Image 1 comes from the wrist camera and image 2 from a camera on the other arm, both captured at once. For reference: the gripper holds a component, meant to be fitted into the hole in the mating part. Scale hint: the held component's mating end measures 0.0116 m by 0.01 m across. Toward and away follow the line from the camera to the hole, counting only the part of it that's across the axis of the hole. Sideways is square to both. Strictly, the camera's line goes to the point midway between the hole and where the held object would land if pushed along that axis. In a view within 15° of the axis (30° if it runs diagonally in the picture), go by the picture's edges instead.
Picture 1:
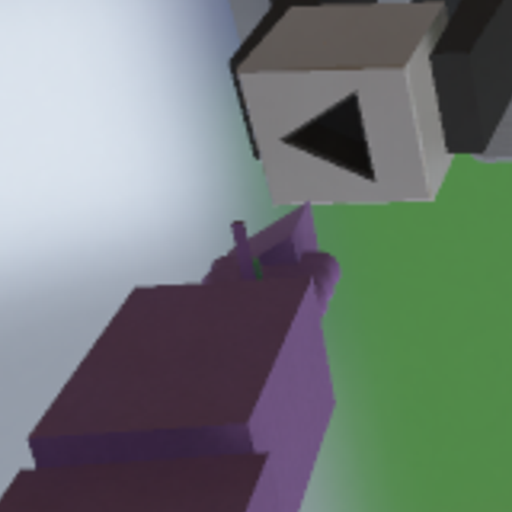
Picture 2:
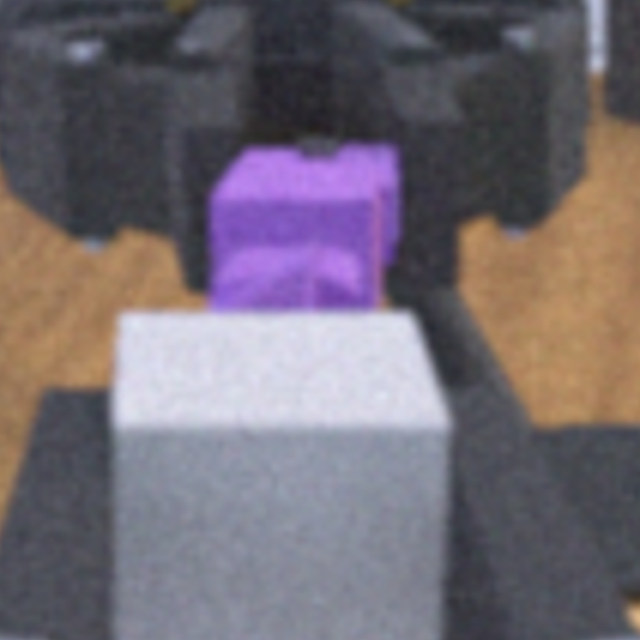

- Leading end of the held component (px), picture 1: (289, 245)
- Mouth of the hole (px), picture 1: (337, 138)
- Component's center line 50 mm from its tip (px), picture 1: (164, 492)
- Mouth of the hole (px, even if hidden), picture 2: (263, 435)
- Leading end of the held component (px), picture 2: (276, 321)
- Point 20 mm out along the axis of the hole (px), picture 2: (254, 352)
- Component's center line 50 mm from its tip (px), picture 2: (307, 227)
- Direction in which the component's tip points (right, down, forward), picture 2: [-0.12, 0.22, -0.97]
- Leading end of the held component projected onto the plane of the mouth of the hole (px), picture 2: (293, 433)
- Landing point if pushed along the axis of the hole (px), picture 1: (354, 139)
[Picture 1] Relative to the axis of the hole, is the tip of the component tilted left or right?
Left
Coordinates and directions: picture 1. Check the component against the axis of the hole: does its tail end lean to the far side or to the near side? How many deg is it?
Near side, 9°
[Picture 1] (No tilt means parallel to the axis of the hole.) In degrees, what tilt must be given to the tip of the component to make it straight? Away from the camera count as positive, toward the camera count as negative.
-9°
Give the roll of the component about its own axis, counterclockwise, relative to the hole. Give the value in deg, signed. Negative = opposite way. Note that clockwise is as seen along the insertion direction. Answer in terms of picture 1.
-2
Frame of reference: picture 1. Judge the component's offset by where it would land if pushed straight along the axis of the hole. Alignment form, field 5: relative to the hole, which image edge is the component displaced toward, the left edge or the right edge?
Right edge
